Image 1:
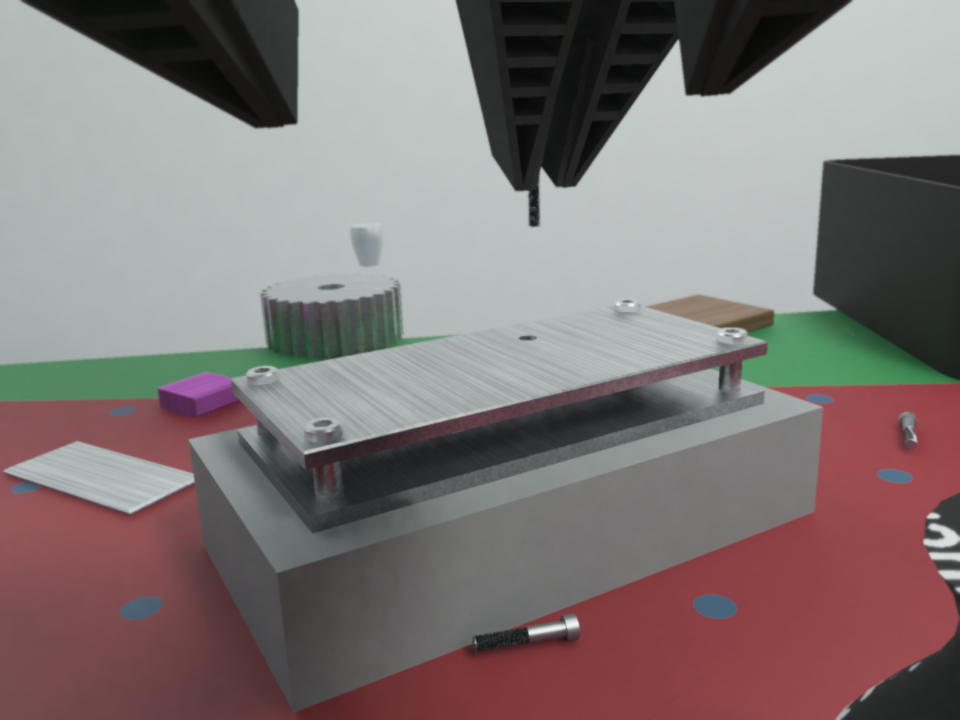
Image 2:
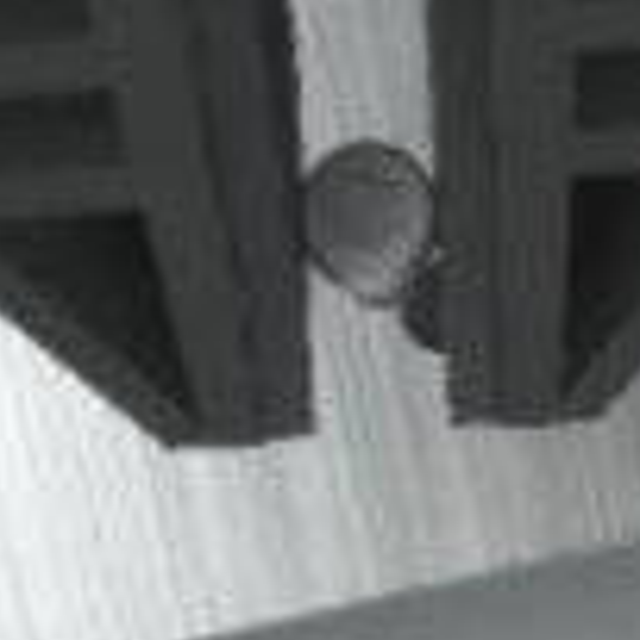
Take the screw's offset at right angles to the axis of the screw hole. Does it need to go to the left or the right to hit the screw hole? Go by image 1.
left
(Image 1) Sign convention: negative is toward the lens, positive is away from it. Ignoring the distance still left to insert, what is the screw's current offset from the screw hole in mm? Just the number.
2
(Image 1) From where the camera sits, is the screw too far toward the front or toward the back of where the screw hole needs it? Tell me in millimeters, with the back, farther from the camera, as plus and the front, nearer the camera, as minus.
+2 mm
